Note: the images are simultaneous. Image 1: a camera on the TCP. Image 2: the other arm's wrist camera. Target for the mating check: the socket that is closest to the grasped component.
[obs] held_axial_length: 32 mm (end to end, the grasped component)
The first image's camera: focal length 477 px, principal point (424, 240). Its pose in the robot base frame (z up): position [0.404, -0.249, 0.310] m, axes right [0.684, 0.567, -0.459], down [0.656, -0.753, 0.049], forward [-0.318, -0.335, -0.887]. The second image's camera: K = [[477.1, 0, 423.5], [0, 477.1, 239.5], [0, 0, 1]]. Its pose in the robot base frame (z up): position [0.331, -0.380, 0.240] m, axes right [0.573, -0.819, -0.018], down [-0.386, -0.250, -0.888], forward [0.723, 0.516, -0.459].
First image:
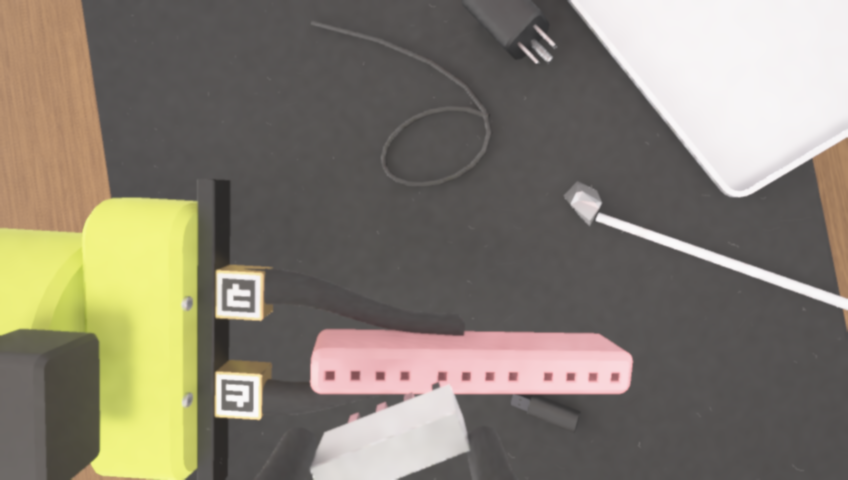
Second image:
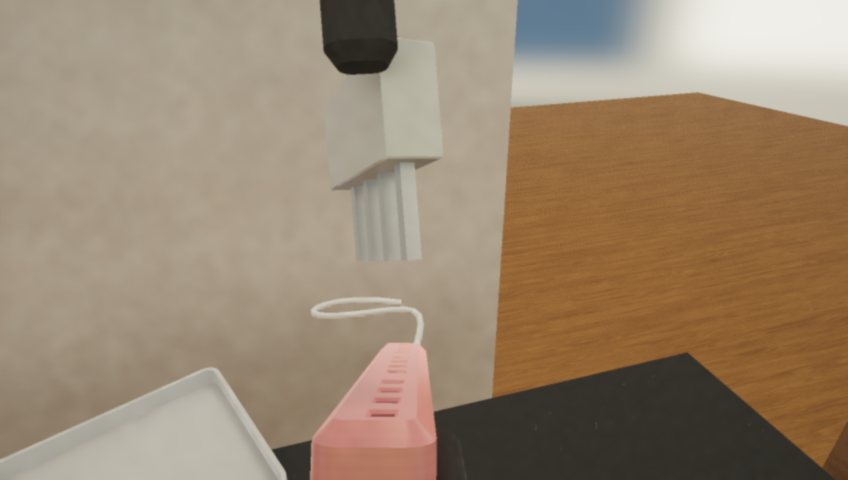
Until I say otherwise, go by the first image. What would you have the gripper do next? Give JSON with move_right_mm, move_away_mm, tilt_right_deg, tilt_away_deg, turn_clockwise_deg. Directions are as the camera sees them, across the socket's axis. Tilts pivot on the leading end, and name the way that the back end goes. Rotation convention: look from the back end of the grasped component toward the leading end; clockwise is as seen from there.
{"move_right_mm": -7.8, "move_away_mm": 0.6, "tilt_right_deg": 6, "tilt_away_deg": 6, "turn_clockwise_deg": 24}
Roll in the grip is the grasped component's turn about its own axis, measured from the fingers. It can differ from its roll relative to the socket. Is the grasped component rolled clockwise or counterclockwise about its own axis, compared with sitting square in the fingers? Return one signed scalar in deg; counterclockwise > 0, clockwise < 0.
21
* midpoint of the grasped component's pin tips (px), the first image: (396, 402)
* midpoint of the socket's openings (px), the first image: (367, 376)
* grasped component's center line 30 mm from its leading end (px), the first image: (390, 454)
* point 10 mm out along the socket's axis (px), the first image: (368, 390)
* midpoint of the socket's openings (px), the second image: (388, 394)
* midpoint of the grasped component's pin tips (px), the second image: (384, 260)
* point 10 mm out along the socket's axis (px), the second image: (389, 328)
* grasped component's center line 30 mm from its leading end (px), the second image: (371, 90)
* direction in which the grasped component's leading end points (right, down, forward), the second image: [0.08, 1.00, -0.01]
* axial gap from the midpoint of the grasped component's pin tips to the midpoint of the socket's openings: 21.3 mm
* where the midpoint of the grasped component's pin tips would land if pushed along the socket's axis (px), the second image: (382, 385)
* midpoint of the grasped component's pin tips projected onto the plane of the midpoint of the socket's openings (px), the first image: (392, 371)
